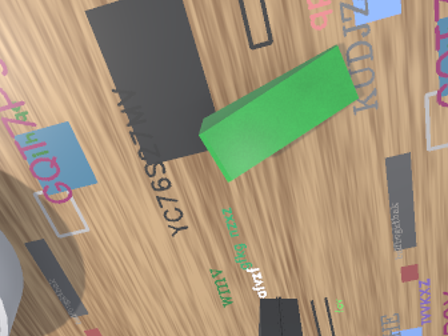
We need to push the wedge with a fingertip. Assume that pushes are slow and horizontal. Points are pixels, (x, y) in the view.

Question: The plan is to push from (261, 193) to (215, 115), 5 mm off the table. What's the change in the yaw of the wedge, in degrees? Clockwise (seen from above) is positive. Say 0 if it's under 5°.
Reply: 50
